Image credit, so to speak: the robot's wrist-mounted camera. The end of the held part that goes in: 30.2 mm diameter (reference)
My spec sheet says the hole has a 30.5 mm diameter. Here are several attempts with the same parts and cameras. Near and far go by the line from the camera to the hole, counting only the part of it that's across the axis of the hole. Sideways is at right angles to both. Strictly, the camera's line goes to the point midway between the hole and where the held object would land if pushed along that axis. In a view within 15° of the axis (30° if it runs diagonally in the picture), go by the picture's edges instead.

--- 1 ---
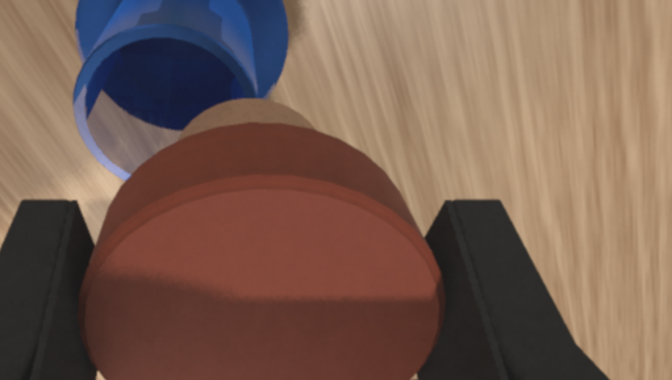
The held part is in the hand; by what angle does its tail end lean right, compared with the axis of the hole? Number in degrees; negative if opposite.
0

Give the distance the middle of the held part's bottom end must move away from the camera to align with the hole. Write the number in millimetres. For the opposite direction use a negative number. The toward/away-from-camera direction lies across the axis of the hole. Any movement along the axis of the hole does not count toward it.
-4.0

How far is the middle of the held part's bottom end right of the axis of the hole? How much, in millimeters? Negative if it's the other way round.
+15.7
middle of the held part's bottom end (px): [249, 171]
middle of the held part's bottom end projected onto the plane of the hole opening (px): [247, 141]

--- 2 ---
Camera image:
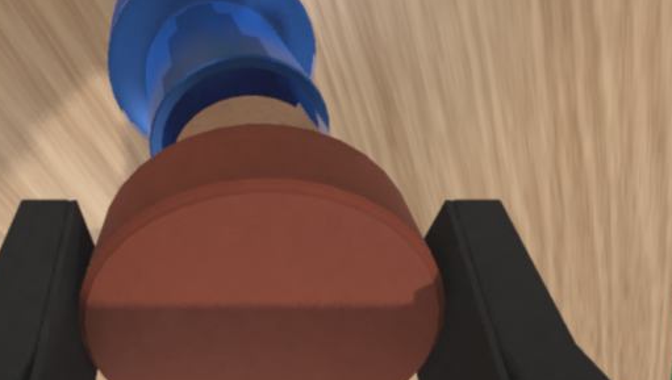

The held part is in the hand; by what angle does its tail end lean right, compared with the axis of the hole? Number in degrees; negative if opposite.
-8

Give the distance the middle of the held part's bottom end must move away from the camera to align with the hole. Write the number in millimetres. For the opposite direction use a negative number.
0.0

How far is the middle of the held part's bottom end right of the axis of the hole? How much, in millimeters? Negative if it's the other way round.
-0.1
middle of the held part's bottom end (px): [249, 169]
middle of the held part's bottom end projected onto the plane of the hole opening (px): [241, 144]

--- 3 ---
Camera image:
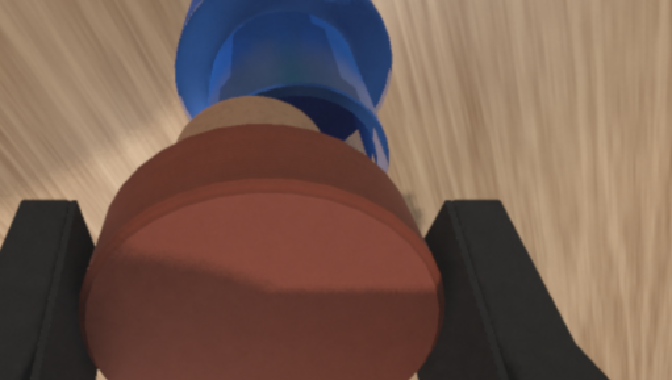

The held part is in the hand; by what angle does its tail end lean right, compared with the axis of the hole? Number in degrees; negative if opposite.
+2

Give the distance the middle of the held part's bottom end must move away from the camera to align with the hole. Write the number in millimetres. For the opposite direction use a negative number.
+3.5

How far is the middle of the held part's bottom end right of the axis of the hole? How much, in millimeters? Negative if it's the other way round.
-7.8
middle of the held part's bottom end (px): [249, 169]
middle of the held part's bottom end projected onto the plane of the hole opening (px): [249, 157]

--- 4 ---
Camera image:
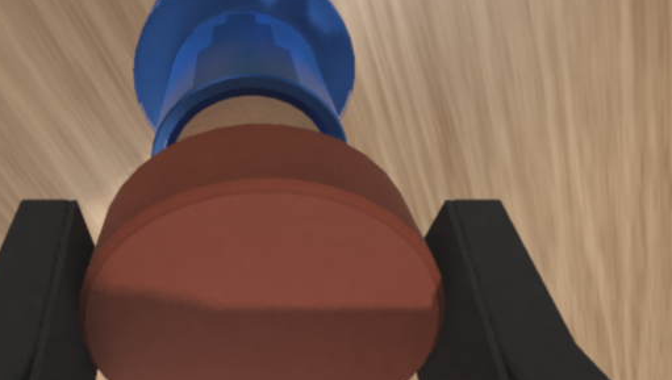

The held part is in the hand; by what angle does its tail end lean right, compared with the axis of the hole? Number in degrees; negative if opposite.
0

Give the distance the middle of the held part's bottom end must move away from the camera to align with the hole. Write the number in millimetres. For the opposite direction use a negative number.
0.0

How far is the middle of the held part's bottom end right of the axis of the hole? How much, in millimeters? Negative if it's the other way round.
0.0
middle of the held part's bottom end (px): [249, 169]
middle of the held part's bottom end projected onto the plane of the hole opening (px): [249, 168]

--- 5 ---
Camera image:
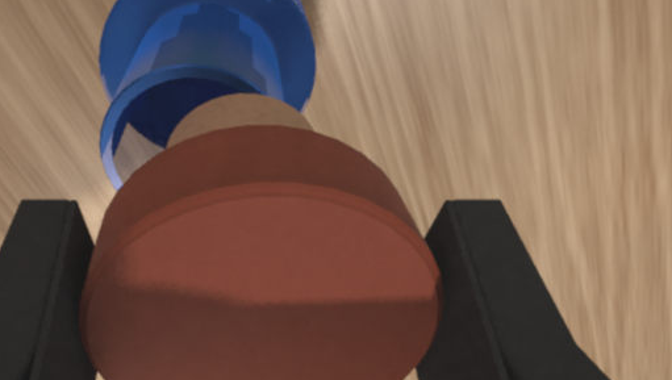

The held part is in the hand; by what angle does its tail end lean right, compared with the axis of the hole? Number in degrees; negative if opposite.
+3

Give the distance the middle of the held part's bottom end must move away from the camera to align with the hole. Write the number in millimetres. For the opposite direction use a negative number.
+0.9

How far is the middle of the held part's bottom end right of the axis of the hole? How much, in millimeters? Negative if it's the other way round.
+8.7
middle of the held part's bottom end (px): [243, 166]
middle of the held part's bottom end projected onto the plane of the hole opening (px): [243, 155]

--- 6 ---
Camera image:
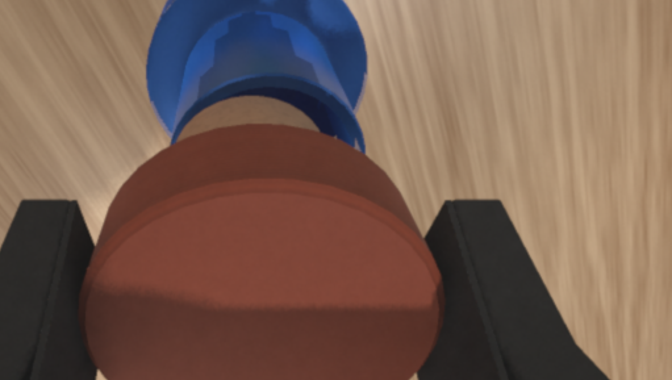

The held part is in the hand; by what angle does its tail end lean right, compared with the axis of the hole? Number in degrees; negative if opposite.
0

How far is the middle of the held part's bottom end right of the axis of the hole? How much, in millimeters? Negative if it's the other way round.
-3.0
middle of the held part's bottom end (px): [249, 169]
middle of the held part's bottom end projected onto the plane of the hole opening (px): [249, 168]

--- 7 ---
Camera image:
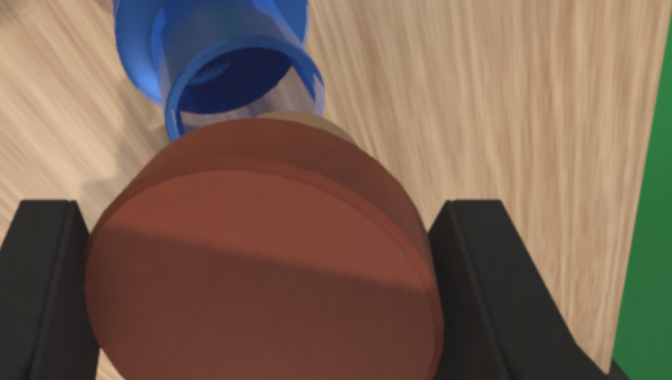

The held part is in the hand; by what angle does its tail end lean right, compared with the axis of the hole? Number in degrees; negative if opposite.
-18

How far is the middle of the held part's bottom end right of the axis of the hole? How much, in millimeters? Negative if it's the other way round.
+2.4
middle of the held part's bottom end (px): [290, 185]
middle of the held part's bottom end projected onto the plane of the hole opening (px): [257, 111]

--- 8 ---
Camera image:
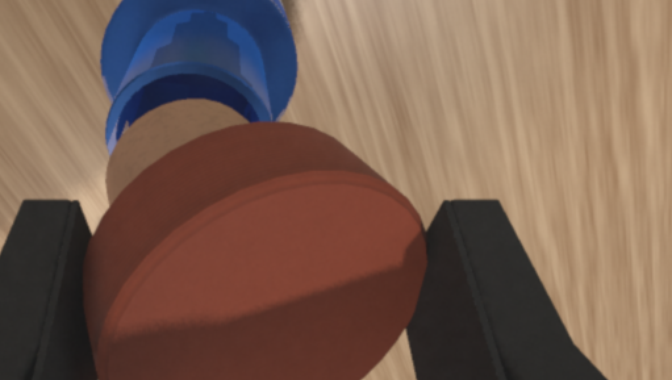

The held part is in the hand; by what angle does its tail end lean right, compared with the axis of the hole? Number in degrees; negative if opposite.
+21

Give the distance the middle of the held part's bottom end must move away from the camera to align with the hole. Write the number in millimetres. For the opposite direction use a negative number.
+3.8

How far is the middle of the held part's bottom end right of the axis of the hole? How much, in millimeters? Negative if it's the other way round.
0.0
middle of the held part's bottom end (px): [186, 173]
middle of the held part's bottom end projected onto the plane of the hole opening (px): [192, 127]
